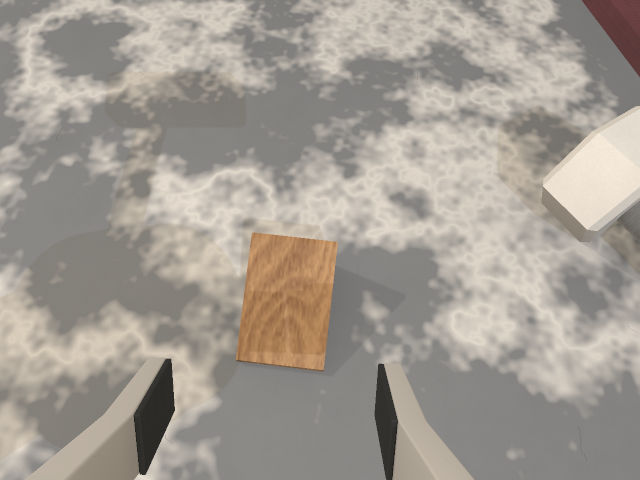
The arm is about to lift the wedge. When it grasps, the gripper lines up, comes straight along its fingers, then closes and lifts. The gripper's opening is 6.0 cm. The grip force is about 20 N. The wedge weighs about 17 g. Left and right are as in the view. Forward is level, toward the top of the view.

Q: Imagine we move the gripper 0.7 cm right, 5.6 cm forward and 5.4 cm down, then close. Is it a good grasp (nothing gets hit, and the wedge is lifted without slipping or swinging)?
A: Yes

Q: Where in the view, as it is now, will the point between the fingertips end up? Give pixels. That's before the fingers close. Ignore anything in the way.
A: (302, 283)

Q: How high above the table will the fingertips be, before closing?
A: 1.1 cm
